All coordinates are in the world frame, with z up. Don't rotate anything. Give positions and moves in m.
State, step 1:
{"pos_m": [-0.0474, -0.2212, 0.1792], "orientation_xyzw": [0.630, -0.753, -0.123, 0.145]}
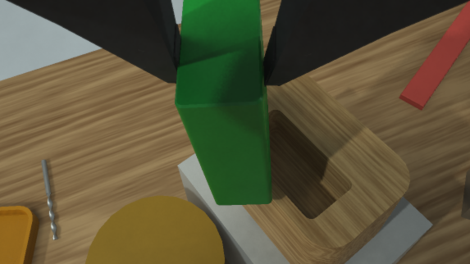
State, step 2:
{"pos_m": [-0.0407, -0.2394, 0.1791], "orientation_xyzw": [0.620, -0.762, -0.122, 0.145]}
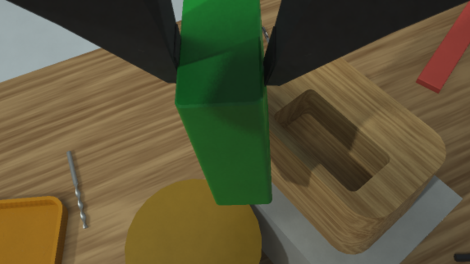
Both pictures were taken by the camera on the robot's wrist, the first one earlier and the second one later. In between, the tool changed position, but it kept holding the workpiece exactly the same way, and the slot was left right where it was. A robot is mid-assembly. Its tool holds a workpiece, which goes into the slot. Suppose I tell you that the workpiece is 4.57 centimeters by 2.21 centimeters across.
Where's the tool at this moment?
[-0.0407, -0.2394, 0.1791]

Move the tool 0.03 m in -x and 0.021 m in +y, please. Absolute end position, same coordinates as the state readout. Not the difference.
[-0.0707, -0.2184, 0.1791]

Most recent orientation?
[0.620, -0.762, -0.122, 0.145]

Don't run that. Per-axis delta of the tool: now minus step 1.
[0.0067, -0.0182, -0.0001]
